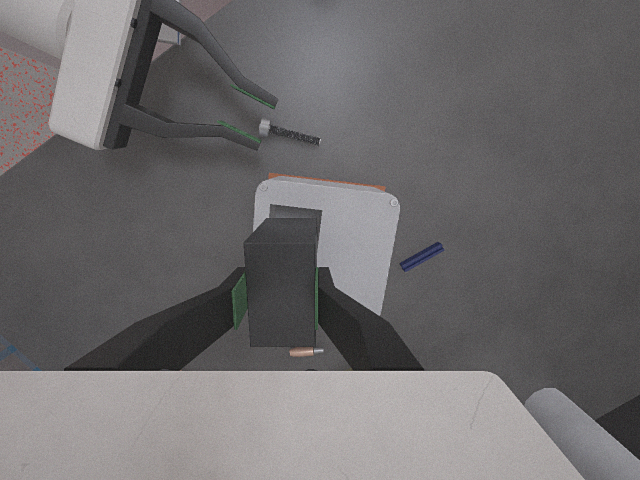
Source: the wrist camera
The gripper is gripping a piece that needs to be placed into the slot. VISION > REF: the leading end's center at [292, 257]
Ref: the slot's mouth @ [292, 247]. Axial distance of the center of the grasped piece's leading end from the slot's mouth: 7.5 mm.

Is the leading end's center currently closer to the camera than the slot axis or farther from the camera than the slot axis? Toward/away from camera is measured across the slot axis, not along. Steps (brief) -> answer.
Leading end at [292, 257], slot at [292, 247]
Gap along the axis ≈ 7.5 mm
Pushed straight in, it lands at [293, 254]
Its miss has a component of 6.0 px farther from the camera
Scale that way ≈ 1.33 px/mm
Offset = 6.0 / 1.33 = 4.5 mm
Answer: Farther

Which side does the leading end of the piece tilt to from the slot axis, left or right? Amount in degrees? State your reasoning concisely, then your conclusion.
Leading end at [292, 257]
50 mm back along its center line: [284, 285]
If it were straight, that would be at [285, 284]
The difference has a component of 0.3 px left
At about 1.86 px/mm, that's 0.3 / 1.86 = 0.2 mm
Its rear end leans asin(0.2 / 50) = 0° that way
Answer: 0°

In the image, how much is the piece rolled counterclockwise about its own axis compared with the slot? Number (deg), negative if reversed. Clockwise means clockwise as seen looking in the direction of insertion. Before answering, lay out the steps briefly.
Across its leading end, its midline runs from [269, 257] to [316, 257]
Matched to the slot, that would run from [269, 254] to [315, 259]
So it's rolled about 7° counterclockwise
Answer: 7
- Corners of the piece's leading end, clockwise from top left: [267, 218], [316, 218], [316, 293], [270, 293]
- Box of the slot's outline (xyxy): [263, 203, 322, 287]
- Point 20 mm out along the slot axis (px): [289, 255]
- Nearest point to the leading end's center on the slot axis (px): [291, 250]
